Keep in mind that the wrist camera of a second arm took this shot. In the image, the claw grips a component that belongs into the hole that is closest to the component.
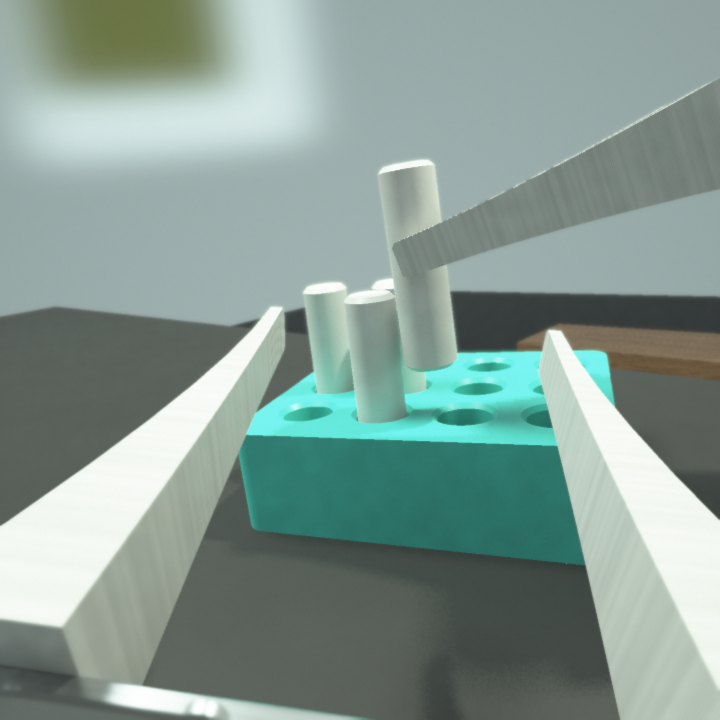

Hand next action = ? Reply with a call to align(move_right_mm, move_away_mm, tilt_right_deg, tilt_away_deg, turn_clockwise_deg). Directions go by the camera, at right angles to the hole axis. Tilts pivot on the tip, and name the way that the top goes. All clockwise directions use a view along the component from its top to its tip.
align(11.2, 0.2, 3, 0, 0)
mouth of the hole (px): (464, 413)
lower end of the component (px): (431, 365)
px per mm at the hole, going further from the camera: 0.9
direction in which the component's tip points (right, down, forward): [0.16, 0.96, 0.25]
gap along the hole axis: 21 mm
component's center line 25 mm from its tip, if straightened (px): (426, 301)
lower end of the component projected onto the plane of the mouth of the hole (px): (436, 415)
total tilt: 3°
